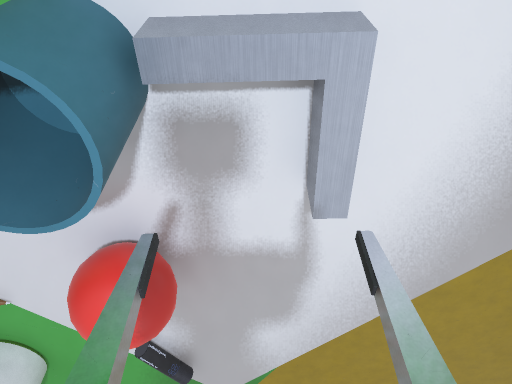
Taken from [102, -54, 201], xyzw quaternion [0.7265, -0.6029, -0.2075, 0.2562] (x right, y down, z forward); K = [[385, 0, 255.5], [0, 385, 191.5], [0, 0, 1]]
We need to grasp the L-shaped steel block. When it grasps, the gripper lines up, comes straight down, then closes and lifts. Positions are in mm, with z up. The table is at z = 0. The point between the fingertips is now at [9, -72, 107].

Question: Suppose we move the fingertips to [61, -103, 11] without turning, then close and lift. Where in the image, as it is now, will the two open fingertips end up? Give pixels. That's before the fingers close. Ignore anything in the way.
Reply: [268, 22] and [413, 20]

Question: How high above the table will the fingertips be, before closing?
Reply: 11 mm

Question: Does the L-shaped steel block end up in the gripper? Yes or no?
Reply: No

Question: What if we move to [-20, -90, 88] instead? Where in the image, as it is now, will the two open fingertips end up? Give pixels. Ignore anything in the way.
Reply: [206, 259] and [362, 257]

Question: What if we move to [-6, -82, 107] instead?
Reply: [182, 269] and [364, 266]

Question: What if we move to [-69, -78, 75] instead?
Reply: [176, 298] and [303, 296]

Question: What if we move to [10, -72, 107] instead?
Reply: [158, 234] and [356, 232]
